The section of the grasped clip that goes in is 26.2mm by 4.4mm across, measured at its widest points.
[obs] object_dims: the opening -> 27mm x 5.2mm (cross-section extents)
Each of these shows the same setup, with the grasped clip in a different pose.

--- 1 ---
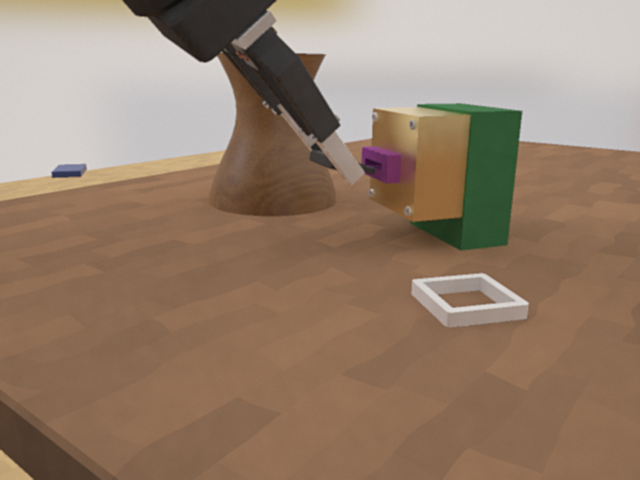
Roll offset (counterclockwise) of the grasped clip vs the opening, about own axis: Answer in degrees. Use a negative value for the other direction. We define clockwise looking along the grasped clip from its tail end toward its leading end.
-2

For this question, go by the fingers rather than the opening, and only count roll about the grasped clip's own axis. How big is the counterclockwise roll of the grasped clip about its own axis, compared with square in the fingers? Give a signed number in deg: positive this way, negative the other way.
+8
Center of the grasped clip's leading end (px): [365, 167]
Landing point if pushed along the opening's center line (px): [371, 167]

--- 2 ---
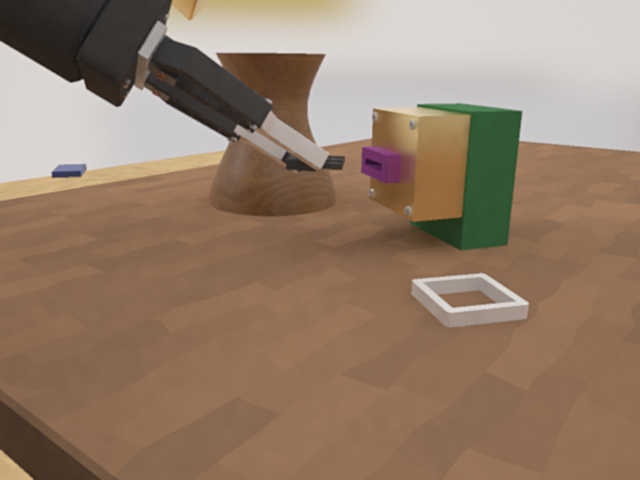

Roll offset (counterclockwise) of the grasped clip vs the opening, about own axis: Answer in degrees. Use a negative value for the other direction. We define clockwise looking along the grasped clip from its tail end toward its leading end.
-3

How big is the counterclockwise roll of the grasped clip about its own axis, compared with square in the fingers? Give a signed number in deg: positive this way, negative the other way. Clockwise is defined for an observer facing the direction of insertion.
-18
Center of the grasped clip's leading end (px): [343, 162]
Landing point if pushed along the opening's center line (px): [374, 161]

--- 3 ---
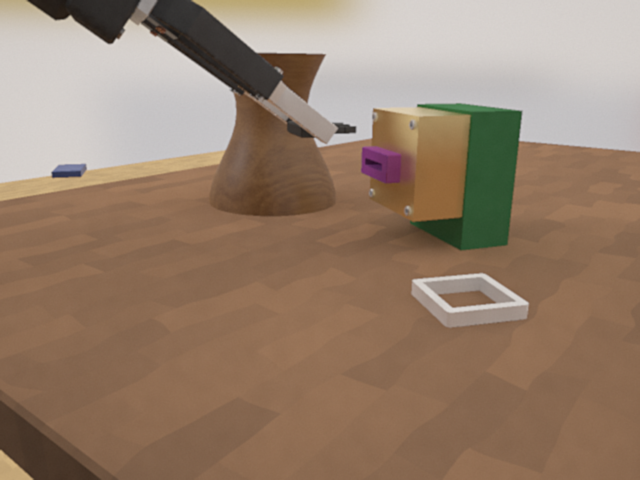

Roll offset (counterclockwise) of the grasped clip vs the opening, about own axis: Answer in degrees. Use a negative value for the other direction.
0

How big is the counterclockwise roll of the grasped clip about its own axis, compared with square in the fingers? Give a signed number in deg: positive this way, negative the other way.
0
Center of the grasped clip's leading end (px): [348, 127]
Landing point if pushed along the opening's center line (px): [382, 126]

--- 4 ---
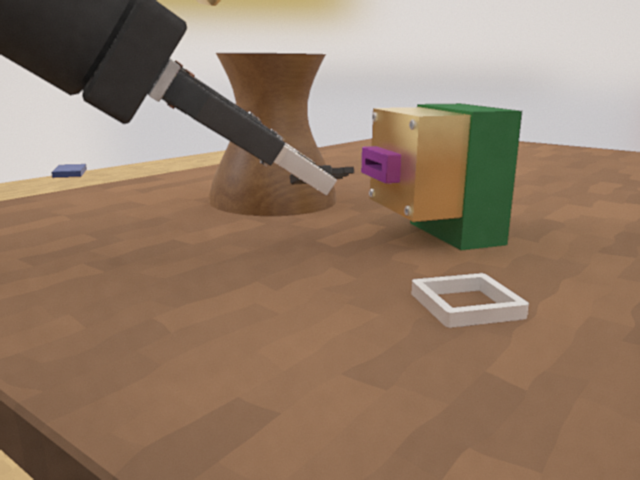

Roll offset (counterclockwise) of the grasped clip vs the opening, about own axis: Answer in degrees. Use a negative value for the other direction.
+20

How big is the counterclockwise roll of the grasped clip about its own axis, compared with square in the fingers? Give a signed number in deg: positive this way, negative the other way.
+26
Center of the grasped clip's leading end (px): [347, 172]
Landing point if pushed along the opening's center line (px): [373, 171]

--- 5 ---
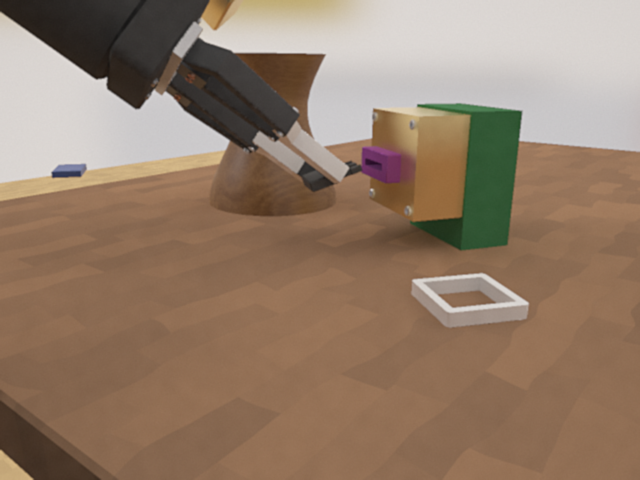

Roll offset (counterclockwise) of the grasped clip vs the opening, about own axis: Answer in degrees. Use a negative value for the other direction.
+4

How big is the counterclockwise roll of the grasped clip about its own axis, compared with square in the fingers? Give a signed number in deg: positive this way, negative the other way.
-9
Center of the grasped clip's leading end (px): [356, 165]
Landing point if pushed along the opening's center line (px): [373, 164]

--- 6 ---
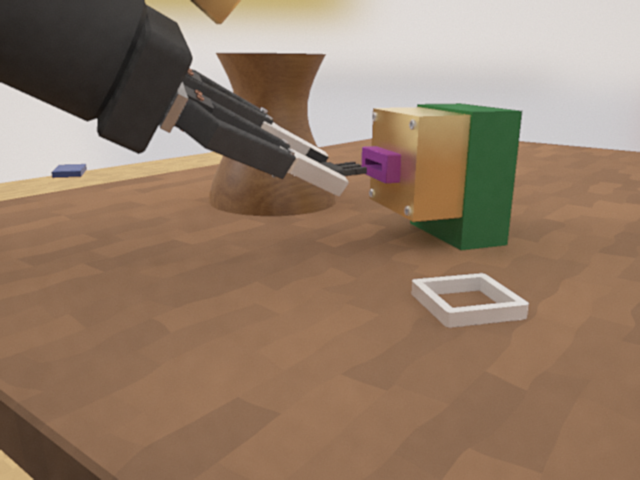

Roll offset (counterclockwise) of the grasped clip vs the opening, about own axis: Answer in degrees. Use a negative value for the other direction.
0

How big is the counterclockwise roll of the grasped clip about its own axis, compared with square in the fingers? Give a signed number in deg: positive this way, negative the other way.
+14
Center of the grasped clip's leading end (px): [360, 167]
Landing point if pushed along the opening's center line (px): [371, 166]

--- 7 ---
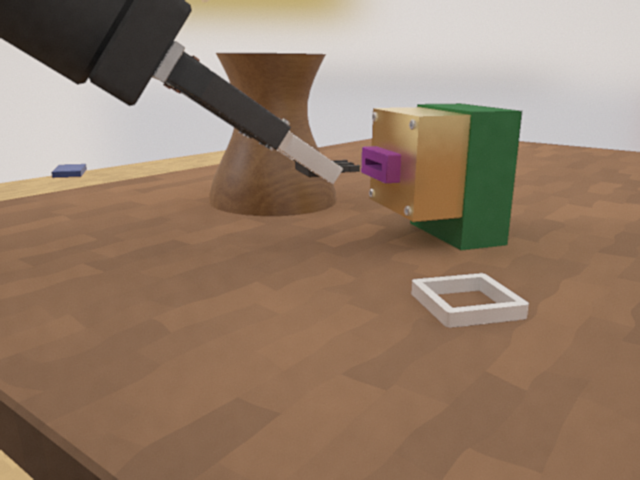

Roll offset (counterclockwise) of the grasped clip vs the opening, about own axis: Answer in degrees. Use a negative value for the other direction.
0

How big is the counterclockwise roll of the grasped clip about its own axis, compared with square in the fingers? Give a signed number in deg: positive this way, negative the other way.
0
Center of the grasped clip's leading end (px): [353, 165]
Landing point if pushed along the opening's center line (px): [373, 164]
